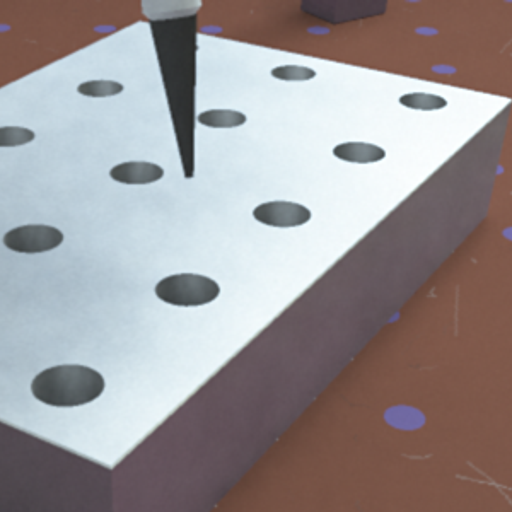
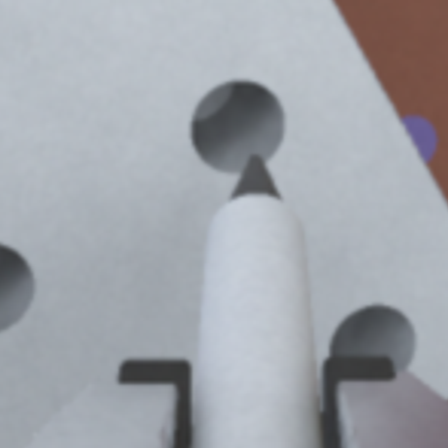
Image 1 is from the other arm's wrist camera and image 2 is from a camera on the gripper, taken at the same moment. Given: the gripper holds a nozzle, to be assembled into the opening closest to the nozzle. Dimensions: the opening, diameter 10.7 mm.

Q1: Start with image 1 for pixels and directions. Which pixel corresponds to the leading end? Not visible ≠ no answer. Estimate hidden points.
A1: [189, 177]
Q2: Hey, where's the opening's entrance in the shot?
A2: [187, 289]
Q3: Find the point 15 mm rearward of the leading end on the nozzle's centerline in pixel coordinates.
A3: [178, 72]
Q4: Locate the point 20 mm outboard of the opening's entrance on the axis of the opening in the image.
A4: [189, 171]
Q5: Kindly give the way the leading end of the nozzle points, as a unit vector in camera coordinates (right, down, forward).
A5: [0.12, 0.87, 0.48]
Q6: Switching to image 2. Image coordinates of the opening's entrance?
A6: [238, 127]
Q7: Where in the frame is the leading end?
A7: [255, 161]
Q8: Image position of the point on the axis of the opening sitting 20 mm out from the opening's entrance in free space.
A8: [289, 180]
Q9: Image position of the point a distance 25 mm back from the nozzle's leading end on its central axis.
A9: [256, 247]
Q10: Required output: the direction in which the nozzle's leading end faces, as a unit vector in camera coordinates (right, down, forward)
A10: [-0.05, -0.26, 0.96]
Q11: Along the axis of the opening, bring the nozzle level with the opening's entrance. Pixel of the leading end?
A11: [213, 115]
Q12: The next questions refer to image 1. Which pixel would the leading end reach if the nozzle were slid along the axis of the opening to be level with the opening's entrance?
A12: [187, 279]
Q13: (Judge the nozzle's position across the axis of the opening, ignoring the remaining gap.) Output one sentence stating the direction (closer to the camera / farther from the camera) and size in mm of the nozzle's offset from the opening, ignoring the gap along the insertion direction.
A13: The nozzle is 3.2 mm farther from the camera.
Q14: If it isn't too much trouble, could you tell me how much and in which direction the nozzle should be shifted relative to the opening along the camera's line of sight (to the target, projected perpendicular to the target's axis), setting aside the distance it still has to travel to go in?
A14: 3.2 mm toward the camera
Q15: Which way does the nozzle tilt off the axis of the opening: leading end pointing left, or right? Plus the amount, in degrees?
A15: 7° right
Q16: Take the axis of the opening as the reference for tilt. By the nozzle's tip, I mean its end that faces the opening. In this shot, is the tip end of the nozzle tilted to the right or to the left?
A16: It's tilted to the right.
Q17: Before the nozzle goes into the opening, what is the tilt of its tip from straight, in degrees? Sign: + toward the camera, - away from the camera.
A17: +13°
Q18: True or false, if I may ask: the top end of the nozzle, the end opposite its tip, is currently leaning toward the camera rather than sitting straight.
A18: False
